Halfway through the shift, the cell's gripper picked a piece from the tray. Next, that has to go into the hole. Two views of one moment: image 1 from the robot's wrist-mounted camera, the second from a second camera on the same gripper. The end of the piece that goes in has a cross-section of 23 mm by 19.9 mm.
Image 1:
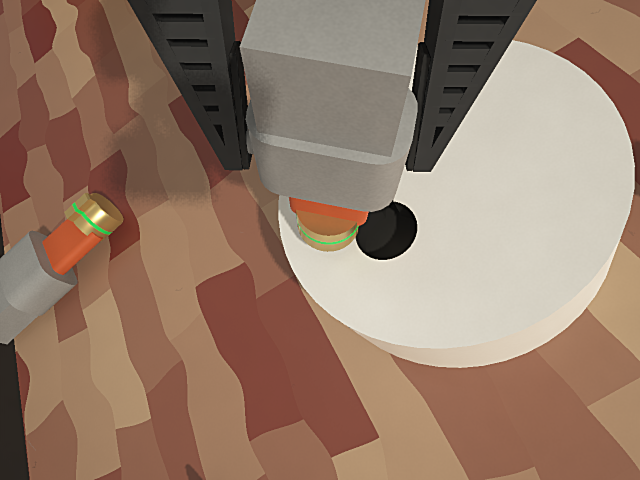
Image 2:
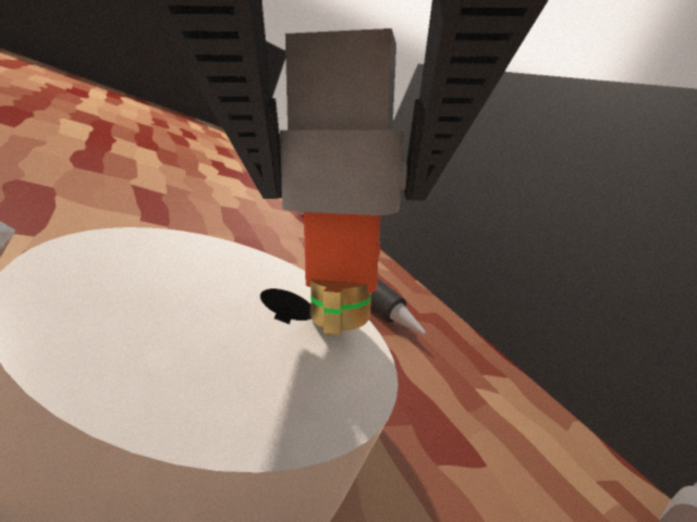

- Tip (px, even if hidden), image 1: (328, 223)
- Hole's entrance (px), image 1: (385, 230)
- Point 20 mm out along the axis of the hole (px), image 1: (366, 202)
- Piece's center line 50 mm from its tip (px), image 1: (331, 137)
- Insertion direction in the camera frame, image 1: [0.37, 0.37, 0.85]
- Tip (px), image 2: (340, 317)
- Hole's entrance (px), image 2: (288, 303)
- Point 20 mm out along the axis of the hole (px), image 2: (309, 252)
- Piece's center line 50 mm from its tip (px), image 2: (342, 165)
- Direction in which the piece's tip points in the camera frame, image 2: [-0.01, 0.96, 0.28]
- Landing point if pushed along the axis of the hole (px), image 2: (336, 326)
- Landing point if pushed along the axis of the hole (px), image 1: (332, 228)
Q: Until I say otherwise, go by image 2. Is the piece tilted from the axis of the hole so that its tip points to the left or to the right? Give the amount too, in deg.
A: Right, 22°
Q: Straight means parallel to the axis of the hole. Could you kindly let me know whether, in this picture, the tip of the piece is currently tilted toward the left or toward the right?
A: The tip is tilted toward the right.
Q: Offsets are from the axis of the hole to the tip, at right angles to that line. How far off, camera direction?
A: 1.3 mm too close to the camera.
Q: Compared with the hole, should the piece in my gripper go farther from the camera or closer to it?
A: It should go farther from the camera.
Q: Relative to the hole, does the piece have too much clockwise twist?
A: Yes.
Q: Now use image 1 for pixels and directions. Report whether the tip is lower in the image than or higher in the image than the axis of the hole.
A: Higher
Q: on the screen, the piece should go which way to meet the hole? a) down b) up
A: a
